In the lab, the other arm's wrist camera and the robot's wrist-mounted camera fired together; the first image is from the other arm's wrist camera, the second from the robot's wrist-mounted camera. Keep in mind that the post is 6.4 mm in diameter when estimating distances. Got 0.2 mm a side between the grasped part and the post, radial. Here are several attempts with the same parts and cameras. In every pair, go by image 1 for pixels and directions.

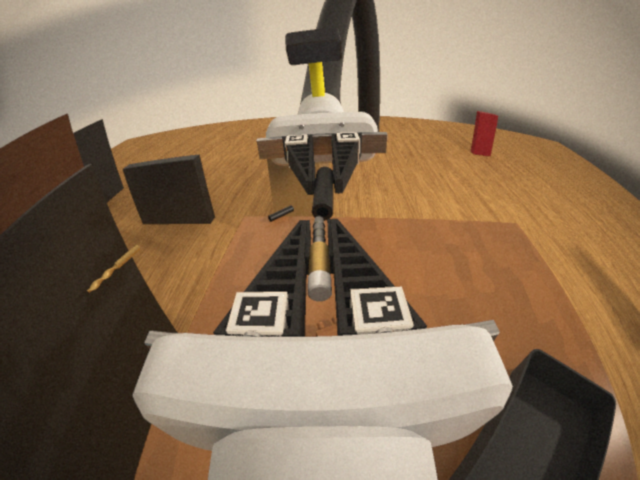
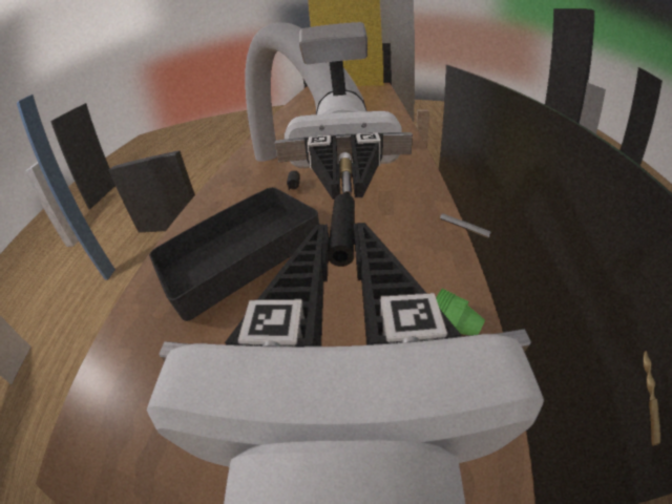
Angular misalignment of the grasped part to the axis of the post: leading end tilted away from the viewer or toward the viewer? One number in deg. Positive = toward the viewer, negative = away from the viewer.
-4.4
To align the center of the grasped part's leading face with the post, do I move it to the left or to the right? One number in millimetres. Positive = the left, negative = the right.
2.0
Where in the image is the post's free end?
[318, 220]

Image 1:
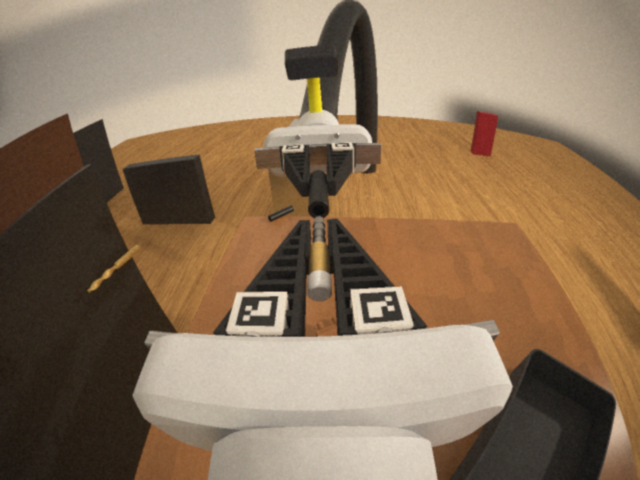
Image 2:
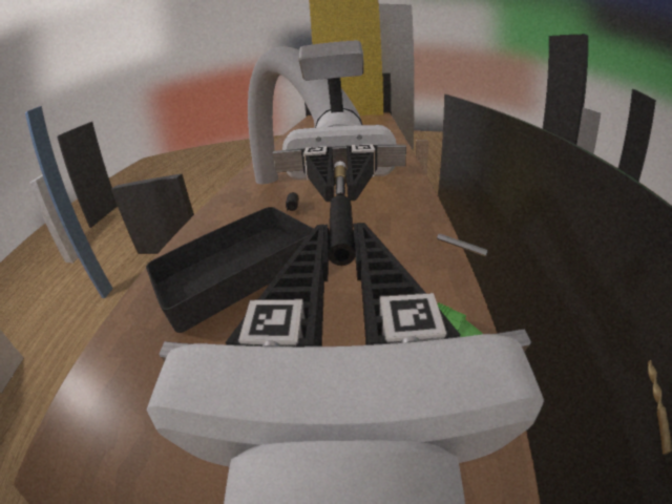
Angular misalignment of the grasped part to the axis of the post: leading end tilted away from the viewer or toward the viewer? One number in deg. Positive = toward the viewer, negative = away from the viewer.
0.0
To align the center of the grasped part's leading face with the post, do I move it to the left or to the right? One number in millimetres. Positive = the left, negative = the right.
0.0
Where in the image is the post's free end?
[318, 220]

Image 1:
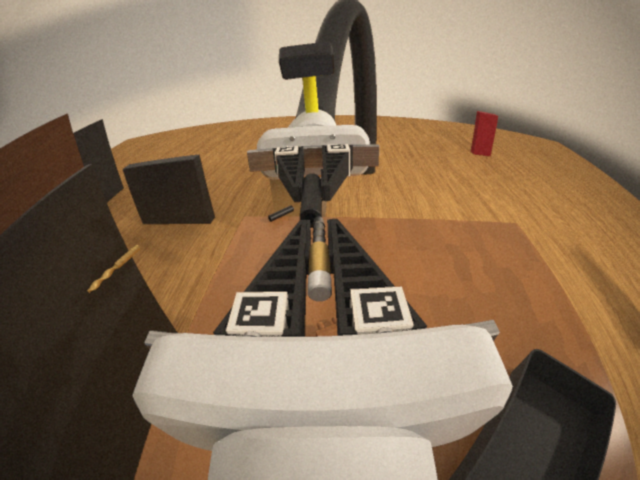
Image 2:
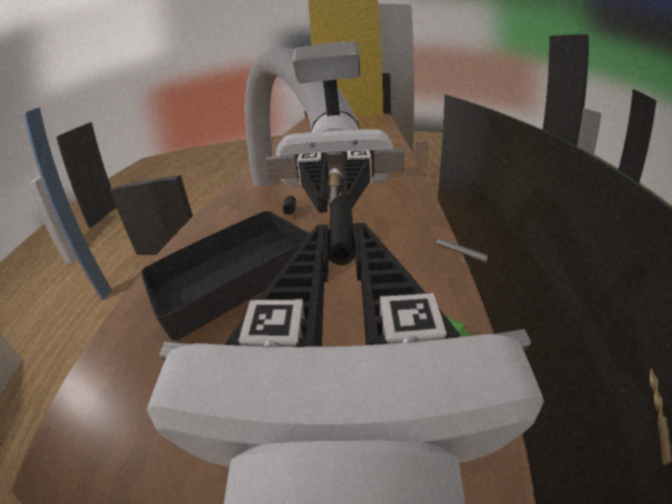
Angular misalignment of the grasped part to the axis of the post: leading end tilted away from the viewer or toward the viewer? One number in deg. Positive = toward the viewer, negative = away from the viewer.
-1.1
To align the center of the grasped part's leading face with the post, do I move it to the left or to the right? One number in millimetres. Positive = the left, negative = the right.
-4.2
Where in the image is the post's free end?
[318, 220]

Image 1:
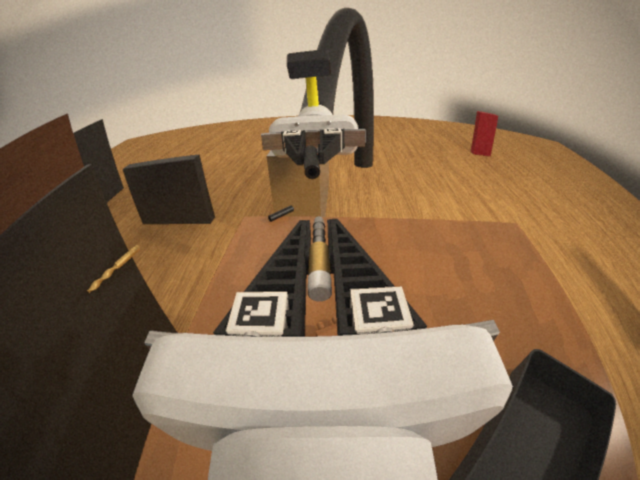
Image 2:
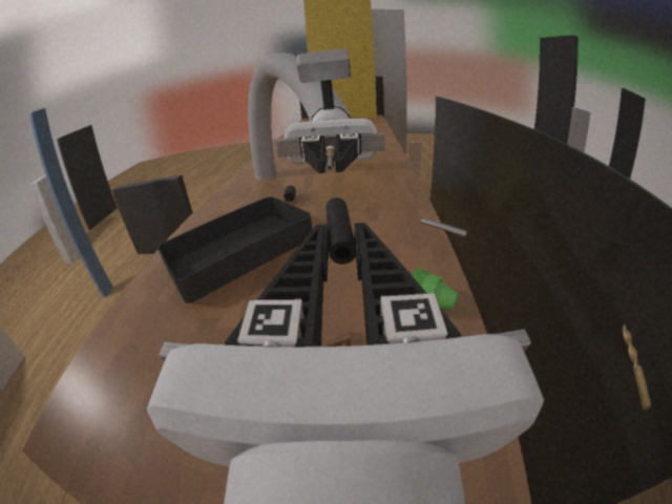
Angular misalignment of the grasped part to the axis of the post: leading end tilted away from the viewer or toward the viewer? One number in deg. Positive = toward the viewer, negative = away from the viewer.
-2.0
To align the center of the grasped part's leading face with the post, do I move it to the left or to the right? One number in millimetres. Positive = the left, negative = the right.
-4.4
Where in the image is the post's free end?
[318, 220]
